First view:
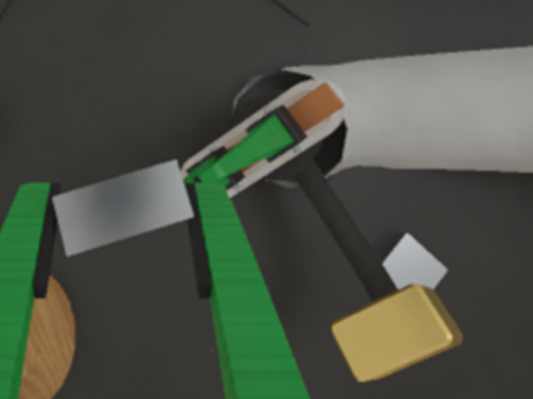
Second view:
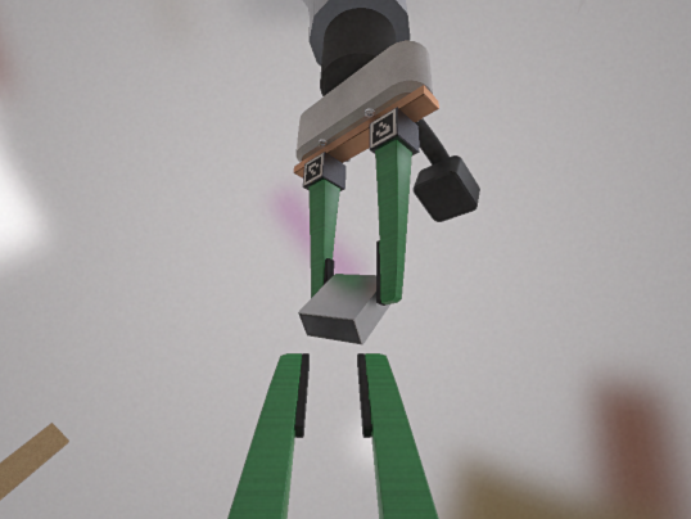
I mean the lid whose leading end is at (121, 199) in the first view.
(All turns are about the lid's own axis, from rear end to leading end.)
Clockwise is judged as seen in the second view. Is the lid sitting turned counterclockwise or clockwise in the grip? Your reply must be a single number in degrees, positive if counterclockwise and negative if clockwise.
-16
